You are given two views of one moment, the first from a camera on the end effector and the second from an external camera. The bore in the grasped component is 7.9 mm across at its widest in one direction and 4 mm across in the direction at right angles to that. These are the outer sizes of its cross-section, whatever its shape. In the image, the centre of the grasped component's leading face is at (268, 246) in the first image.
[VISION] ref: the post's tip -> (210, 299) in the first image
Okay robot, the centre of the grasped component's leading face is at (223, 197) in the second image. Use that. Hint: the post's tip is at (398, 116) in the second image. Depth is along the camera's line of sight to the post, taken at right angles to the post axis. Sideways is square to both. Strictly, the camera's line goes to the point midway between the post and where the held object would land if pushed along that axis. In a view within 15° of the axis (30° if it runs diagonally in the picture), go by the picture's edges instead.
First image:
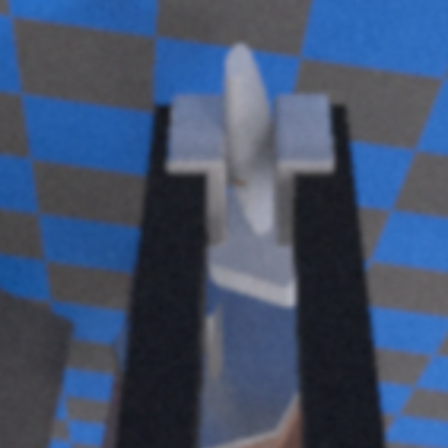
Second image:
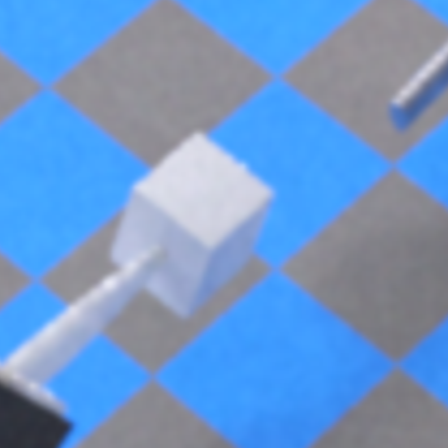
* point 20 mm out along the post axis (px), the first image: (207, 255)
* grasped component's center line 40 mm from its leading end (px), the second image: (41, 359)
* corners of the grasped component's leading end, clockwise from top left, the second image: (198, 129), (276, 192), (249, 263), (173, 202)
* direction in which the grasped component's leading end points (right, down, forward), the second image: [0.55, -0.52, 0.65]
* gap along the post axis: 27 mm
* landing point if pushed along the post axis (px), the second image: (340, 80)
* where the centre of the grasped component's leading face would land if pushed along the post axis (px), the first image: (267, 306)
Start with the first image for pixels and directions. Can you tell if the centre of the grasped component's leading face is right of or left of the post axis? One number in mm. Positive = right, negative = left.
11
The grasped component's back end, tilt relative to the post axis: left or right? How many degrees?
left, 3.6 degrees
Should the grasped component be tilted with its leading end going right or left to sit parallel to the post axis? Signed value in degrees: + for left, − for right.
3.6
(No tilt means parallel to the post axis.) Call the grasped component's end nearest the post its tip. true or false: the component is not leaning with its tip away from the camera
false
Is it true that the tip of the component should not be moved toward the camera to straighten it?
No
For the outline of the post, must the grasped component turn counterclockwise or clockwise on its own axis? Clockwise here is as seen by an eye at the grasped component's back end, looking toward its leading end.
counterclockwise
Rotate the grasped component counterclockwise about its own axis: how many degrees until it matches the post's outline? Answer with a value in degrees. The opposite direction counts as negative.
12.7
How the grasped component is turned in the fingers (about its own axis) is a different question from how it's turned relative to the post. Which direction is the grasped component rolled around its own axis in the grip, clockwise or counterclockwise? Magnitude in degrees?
clockwise, 19.0 degrees
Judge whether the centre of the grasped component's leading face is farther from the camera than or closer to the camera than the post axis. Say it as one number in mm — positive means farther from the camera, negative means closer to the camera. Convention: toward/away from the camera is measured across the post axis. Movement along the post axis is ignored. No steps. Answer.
-2
